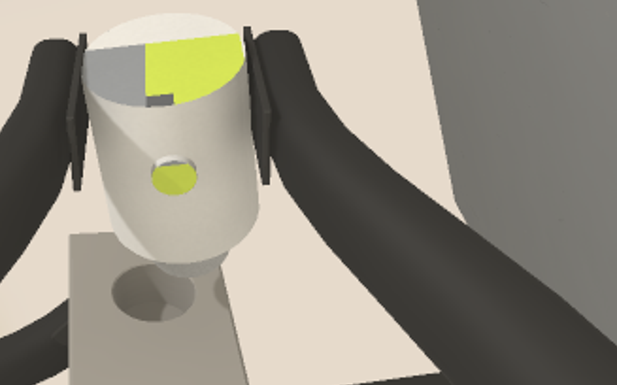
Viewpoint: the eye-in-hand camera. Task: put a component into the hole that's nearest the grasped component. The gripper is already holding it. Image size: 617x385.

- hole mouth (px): [154, 290]
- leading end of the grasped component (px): [190, 248]
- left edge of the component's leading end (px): [152, 250]
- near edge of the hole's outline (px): [153, 320]
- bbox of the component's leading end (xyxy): [152, 220, 228, 277]
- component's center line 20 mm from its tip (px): [176, 157]
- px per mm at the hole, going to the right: 5.6

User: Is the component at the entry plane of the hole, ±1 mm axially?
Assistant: no
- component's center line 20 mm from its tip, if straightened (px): [191, 148]
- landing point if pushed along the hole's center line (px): [189, 302]

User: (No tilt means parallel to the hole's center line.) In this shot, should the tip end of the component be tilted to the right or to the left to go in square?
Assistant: It should be tilted to the left.

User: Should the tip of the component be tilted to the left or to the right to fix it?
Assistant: The tip should be tilted to the left.

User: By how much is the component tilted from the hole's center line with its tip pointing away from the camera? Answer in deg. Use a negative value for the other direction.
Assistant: +7

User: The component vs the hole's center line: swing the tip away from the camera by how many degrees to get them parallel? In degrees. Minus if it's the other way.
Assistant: -7

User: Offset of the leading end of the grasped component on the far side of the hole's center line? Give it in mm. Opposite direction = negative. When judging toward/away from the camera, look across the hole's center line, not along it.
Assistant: -2.7

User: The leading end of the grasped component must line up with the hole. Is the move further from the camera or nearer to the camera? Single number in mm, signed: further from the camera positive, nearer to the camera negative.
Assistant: +2.7

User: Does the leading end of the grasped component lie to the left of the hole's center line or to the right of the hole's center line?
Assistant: right

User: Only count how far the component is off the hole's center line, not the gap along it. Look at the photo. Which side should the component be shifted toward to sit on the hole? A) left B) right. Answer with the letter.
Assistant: A
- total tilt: 10°
